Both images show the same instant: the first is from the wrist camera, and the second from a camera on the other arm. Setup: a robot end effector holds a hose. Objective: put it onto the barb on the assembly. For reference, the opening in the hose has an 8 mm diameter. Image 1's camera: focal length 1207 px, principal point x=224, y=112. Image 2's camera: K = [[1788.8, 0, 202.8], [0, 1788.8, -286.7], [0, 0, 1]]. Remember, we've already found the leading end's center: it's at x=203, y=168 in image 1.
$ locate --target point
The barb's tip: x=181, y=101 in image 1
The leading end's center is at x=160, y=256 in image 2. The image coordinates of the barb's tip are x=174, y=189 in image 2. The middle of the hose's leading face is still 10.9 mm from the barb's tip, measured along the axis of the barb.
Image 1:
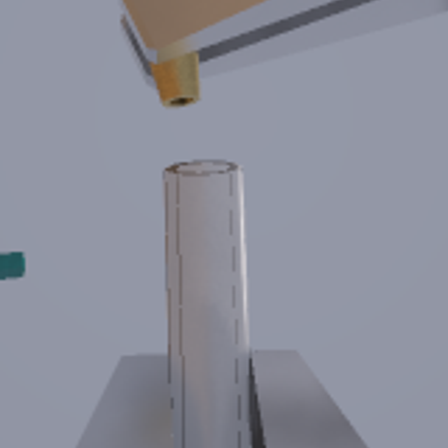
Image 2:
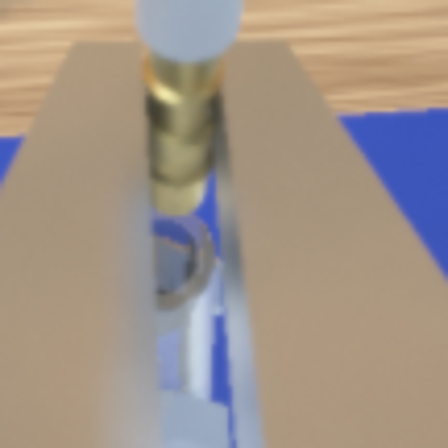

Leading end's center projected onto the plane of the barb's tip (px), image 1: x=190, y=97
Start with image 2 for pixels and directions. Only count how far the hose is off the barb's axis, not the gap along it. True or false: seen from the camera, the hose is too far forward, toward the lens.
True
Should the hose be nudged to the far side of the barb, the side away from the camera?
Yes
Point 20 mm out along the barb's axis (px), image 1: x=203, y=231
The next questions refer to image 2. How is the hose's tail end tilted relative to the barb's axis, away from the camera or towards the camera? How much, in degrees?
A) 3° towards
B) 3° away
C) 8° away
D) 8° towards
C
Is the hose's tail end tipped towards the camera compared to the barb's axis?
No
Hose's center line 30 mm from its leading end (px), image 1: x=209, y=376
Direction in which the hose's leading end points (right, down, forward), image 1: [-0.04, -0.97, 0.23]
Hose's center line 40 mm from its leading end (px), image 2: x=163, y=373
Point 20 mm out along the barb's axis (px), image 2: x=167, y=285
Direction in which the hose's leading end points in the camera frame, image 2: [0.01, -0.60, -0.80]
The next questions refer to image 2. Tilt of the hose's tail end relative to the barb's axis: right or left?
Right
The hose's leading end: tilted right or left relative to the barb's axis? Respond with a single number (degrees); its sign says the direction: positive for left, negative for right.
+2
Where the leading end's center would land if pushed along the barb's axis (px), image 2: x=163, y=202
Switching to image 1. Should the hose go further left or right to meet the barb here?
left
